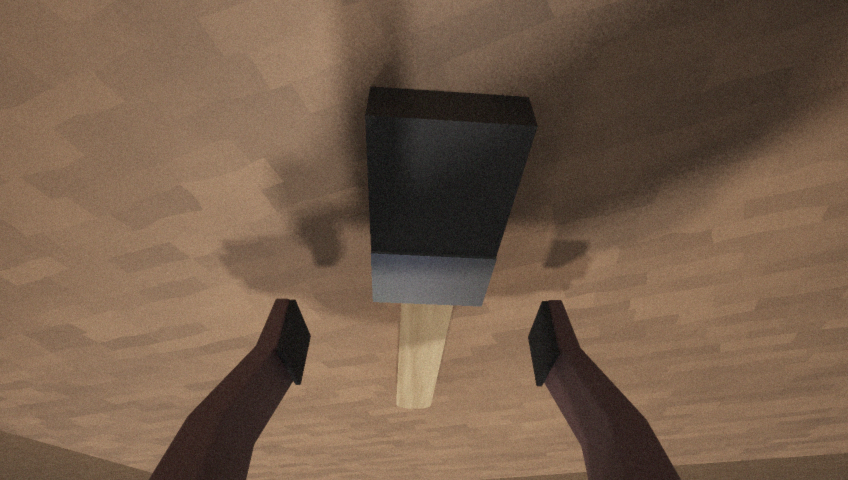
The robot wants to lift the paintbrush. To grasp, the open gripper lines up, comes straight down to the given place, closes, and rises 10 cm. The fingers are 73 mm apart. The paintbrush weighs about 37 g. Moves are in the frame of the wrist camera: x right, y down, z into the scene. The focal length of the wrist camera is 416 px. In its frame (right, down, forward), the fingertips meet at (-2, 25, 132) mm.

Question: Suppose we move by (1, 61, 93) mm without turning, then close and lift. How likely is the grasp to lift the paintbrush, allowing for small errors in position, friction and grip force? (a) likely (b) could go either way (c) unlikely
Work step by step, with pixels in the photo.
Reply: Open fingertips: (355, 398) and (490, 399)
Their height above the table: 6 mm
Way in: clear.
The fingers overlap it by 6 mm from their tips.
Width at the pads: 17 mm
Once gripped, the pads press on it head-on.
Weight: about 37 g
Center of mass: (427, 291), 97 mm horizontally from the middle of where it's gripped
The pads can hold that.
Answer: a
